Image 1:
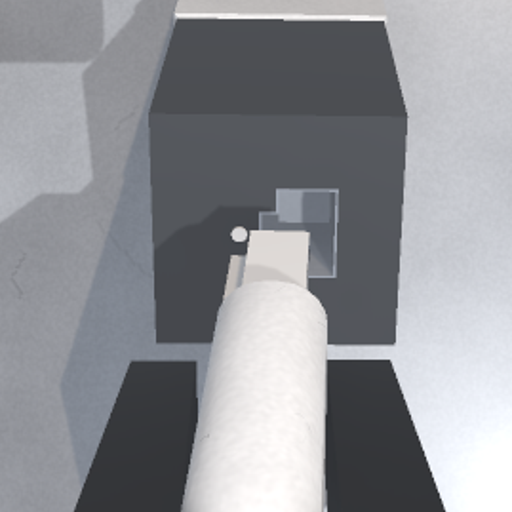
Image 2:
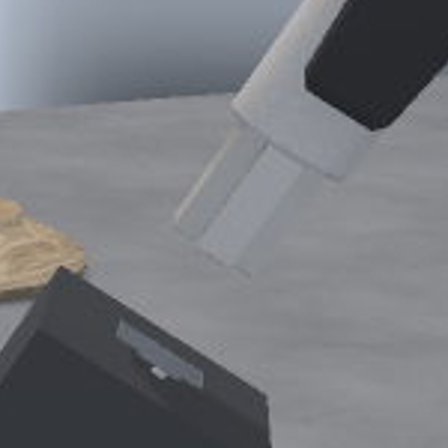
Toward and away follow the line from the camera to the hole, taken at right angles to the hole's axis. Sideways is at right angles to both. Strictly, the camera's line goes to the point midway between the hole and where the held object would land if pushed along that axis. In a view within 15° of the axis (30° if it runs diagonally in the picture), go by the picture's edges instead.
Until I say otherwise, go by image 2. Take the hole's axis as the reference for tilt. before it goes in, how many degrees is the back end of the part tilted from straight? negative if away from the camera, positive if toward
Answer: +2°
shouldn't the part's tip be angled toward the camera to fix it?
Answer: yes
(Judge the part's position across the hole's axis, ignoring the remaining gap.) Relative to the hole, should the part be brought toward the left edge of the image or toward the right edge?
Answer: It should be brought toward the right edge.
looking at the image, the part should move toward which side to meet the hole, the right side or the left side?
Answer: the right side
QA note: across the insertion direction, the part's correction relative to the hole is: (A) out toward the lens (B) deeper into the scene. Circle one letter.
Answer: B
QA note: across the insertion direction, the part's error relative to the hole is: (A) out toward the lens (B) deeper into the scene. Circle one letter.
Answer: A
